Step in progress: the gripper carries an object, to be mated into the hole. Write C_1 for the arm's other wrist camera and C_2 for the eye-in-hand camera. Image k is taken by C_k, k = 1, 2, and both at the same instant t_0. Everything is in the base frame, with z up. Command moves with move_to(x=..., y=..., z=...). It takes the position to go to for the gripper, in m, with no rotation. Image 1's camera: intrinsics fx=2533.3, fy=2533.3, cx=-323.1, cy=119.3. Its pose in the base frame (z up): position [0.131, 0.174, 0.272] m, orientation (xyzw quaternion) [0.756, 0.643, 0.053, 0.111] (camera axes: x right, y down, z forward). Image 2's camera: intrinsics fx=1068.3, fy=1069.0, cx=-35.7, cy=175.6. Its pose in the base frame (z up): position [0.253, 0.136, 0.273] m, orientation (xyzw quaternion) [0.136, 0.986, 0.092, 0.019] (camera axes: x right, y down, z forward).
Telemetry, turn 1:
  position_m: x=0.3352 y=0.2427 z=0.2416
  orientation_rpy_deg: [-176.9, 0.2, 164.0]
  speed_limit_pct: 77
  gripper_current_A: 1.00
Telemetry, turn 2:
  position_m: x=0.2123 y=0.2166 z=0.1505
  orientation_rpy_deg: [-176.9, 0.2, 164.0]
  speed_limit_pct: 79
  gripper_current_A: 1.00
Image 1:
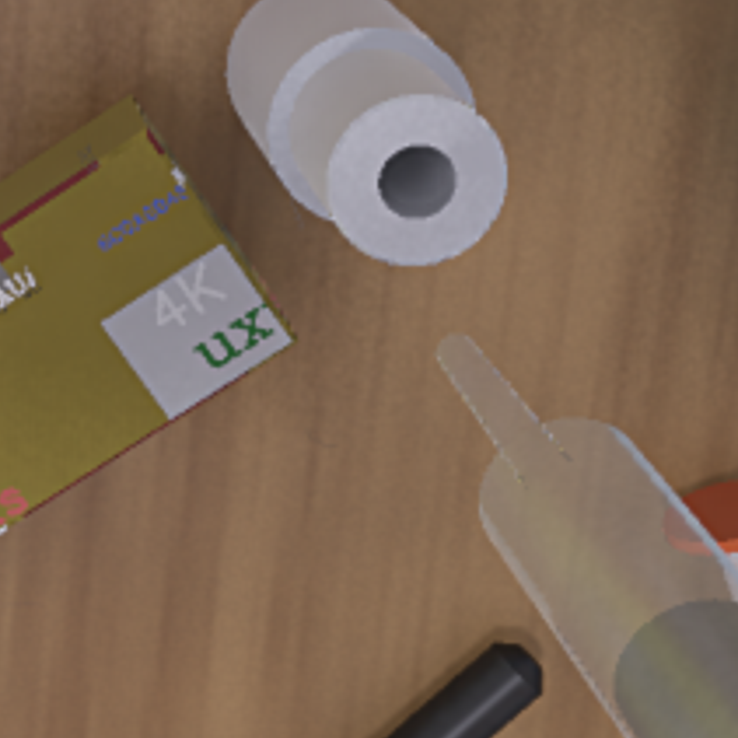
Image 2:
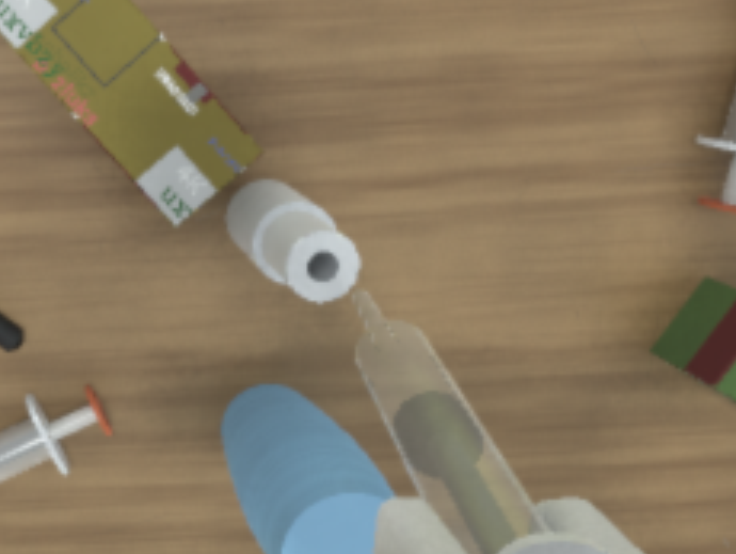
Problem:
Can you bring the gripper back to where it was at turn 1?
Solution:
move_to(x=0.3352, y=0.2427, z=0.2416)
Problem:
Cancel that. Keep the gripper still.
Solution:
move_to(x=0.2123, y=0.2166, z=0.1505)
